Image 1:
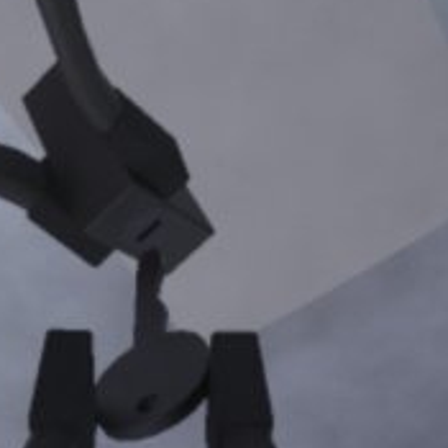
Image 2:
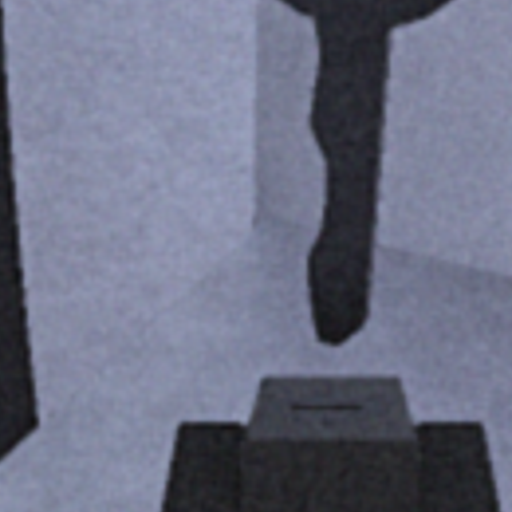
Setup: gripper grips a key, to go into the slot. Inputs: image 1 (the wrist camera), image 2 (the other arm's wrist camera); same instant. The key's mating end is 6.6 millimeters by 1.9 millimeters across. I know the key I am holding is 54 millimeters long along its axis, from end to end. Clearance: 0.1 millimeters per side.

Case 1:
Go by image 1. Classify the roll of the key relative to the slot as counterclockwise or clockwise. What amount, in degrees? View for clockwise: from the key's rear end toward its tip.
Hard to tell from this view: somewhere between 33.0° clockwise and 2.0° clockwise. A closer look or another angle would help.

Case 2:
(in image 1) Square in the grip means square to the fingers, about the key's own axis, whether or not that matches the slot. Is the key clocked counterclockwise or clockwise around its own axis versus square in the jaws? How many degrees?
Hard to tell from this view: somewhere between 21.0° counterclockwise and 52.0° counterclockwise. A closer look or another angle would help.

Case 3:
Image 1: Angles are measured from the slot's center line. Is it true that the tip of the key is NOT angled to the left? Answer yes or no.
yes

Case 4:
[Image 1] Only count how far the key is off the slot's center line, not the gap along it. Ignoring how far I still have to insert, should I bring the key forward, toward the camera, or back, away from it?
I should bring it back.

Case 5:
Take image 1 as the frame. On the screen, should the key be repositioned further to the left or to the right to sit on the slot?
It should be repositioned further to the right.

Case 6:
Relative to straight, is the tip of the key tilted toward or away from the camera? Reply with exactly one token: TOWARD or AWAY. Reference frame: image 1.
AWAY
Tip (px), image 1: (153, 251)
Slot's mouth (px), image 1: (148, 230)
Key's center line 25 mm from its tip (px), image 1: (152, 319)
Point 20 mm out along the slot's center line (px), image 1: (186, 299)
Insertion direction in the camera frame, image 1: [-0.37, -0.63, 0.68]
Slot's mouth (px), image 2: (327, 407)
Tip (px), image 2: (331, 338)
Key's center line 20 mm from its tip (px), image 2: (342, 156)
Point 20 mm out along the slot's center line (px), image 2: (327, 203)
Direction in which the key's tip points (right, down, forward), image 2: [-0.05, 0.86, 0.50]
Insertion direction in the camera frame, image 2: [0.00, 1.00, 0.01]
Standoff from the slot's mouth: 7.3 mm
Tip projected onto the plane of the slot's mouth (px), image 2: (331, 413)
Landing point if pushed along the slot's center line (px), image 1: (140, 227)

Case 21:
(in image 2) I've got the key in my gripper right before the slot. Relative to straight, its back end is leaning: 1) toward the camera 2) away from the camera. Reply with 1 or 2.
1

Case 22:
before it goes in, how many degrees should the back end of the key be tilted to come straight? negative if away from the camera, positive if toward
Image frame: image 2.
-29.7°
